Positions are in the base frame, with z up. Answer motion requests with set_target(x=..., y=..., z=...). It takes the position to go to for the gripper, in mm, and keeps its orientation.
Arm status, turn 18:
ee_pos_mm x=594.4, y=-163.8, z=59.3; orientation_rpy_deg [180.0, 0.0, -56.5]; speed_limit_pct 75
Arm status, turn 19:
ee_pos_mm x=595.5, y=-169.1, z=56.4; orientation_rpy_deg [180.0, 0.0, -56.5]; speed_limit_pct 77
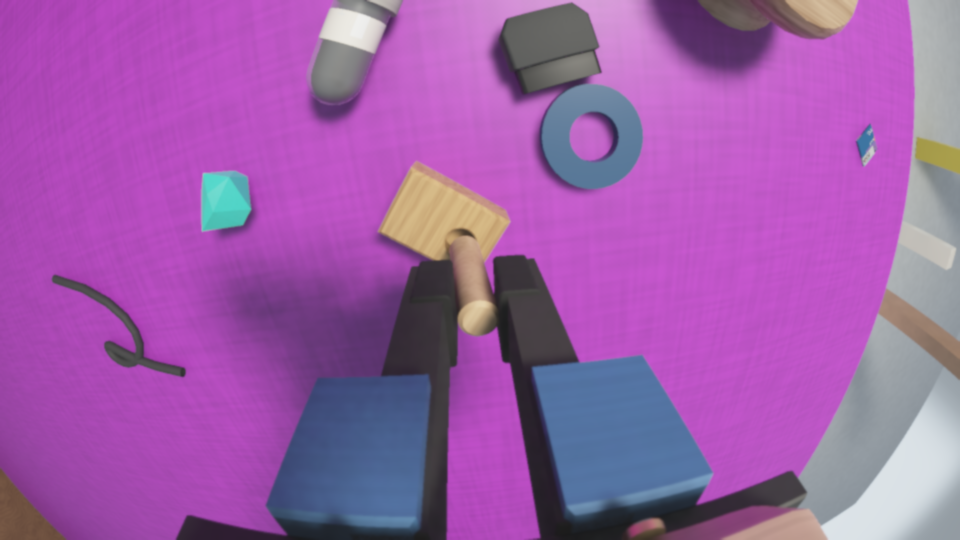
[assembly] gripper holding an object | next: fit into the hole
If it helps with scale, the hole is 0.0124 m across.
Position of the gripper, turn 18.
x=594.4, y=-163.8, z=59.3
